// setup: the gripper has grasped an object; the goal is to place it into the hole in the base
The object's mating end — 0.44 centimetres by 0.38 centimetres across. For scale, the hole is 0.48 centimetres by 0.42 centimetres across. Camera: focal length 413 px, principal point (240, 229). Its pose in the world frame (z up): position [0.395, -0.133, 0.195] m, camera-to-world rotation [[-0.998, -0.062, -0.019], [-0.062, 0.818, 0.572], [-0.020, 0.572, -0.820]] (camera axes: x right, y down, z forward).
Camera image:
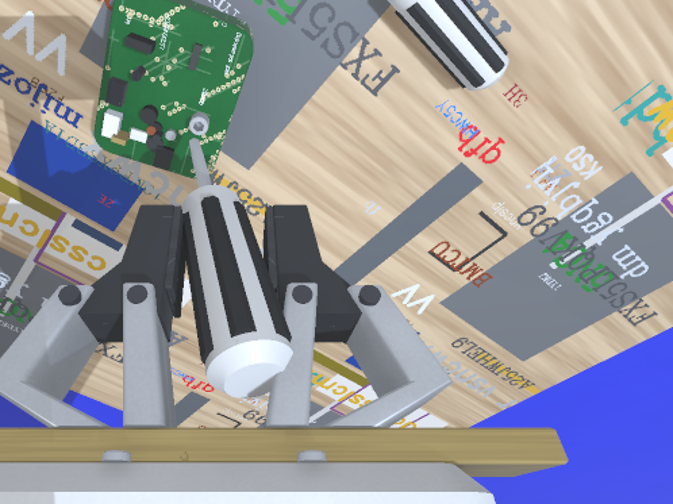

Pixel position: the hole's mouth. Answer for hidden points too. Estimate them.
(198, 126)
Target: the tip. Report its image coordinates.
(194, 142)
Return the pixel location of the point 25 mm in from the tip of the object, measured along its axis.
(202, 176)
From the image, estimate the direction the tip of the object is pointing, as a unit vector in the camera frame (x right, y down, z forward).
[-0.20, -0.62, 0.76]
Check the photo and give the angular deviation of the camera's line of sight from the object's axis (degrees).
28
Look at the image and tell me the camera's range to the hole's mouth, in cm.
18.1 cm
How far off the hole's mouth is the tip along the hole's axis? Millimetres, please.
18.5 mm
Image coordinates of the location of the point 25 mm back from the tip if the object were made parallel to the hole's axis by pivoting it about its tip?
(185, 172)
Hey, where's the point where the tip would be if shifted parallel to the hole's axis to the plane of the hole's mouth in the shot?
(199, 125)
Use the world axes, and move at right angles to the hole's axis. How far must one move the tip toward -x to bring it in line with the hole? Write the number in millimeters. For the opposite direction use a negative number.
-0.2
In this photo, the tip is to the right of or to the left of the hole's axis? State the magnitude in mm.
0.0 mm
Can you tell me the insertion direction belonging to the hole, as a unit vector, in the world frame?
[0.00, 0.00, -1.00]
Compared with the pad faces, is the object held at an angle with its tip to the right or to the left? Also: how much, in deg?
12 degrees left
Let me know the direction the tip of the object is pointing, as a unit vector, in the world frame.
[0.23, -0.06, -0.97]
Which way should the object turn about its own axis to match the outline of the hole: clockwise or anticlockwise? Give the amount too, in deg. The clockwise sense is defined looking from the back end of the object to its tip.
Unclear from this view: somewhere between 33 degrees clockwise and 1 degree clockwise. A closer look or another angle would help.
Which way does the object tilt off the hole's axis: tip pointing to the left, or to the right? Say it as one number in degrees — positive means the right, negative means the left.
-14
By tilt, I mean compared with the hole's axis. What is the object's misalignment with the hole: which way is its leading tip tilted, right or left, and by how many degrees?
Left, 14 degrees
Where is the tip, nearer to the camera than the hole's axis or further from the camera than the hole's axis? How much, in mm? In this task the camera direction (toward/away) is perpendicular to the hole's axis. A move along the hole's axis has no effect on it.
0.7 mm nearer
